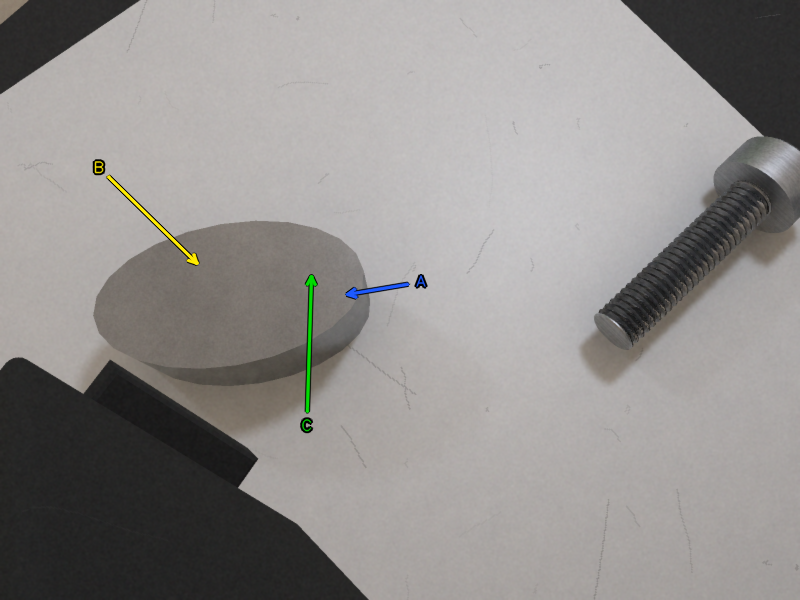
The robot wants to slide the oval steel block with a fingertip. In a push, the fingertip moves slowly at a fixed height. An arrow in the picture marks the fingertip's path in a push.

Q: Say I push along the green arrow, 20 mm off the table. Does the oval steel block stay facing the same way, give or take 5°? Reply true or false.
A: false
